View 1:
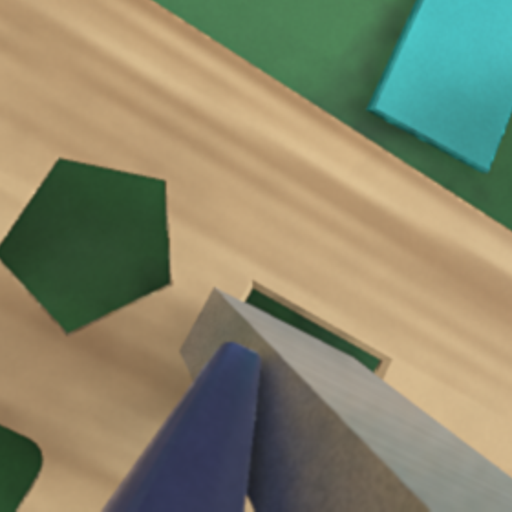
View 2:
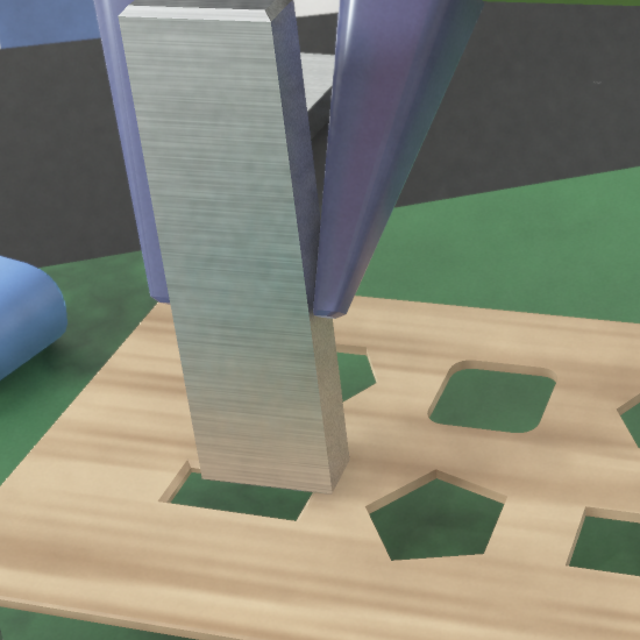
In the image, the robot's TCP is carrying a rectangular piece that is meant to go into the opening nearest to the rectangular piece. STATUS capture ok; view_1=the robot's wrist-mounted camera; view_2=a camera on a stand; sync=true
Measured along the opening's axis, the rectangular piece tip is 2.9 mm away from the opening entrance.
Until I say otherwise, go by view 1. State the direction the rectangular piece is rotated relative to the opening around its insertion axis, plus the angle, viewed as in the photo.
counterclockwise, 1.9°
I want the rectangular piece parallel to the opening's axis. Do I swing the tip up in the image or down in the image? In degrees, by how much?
0.3 degrees down
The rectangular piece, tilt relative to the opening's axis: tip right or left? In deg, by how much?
0.4 degrees right
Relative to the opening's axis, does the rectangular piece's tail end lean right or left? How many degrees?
0.4 degrees left
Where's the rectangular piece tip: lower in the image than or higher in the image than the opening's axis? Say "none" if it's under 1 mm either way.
Higher
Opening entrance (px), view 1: [304, 357]
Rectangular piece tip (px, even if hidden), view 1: [267, 352]
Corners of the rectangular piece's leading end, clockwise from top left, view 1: [215, 297], [339, 359], [317, 405], [190, 344]
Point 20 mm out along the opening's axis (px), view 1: [350, 398]
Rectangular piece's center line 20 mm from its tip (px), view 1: [306, 394]
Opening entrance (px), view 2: [241, 489]
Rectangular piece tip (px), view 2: [277, 475]
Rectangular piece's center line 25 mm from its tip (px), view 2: [257, 348]
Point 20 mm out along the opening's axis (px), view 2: [224, 391]
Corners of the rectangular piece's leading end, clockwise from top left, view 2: [227, 456], [341, 469], [328, 494], [212, 480]
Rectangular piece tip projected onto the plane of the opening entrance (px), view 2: [279, 488]
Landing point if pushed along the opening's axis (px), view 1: [262, 347]
